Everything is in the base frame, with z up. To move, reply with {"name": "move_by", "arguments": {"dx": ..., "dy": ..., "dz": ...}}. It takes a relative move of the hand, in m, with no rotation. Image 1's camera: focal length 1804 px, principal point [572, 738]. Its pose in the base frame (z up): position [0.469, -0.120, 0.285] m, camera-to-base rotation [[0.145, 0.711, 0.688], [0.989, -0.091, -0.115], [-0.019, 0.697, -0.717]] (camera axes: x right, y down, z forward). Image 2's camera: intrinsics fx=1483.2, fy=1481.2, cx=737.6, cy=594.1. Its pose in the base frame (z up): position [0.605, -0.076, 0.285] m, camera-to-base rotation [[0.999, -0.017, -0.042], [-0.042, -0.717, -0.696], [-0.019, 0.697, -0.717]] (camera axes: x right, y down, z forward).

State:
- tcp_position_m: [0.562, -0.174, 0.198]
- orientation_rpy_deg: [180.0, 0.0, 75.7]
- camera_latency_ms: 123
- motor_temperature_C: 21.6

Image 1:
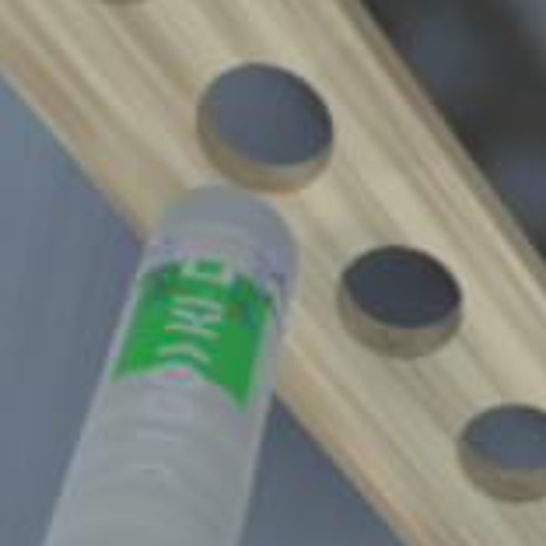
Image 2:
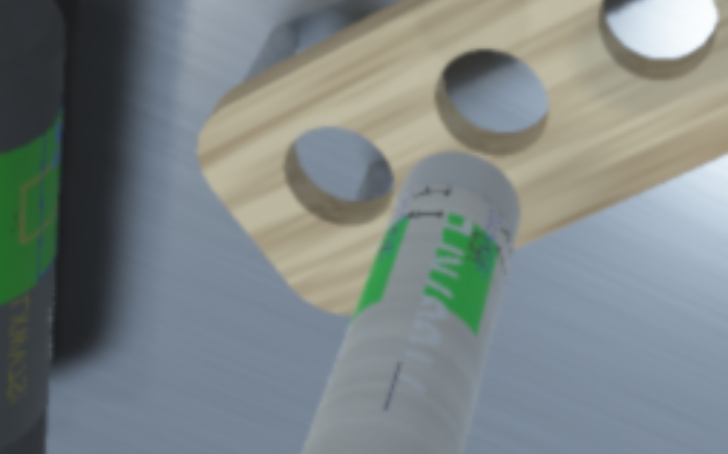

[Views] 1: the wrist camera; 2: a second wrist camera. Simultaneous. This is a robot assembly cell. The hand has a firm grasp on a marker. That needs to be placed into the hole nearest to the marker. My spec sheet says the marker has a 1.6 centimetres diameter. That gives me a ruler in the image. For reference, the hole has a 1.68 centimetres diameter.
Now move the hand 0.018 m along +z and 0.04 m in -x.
{"name": "move_by", "arguments": {"dx": -0.040, "dy": 0.000, "dz": 0.018}}
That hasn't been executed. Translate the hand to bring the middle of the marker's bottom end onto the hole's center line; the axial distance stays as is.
{"name": "move_by", "arguments": {"dx": 0.000, "dy": 0.000, "dz": 0.000}}
